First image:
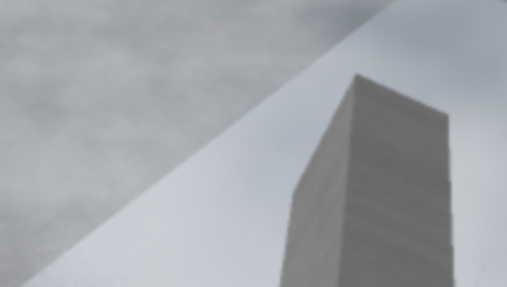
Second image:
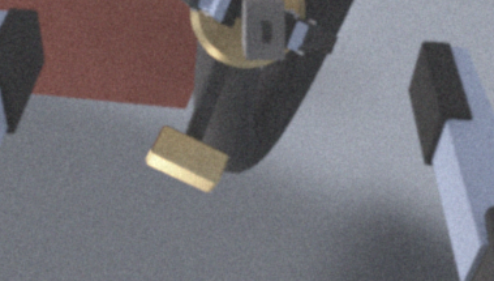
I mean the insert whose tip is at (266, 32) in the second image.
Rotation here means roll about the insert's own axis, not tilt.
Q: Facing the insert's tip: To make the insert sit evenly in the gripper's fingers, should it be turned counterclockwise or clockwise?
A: Clockwise

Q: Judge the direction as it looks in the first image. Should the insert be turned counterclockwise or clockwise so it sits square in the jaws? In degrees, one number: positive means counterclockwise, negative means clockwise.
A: 22.2

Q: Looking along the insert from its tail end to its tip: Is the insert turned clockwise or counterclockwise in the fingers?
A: Clockwise

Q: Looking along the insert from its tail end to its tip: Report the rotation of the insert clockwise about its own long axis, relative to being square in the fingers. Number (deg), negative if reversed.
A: 22.2
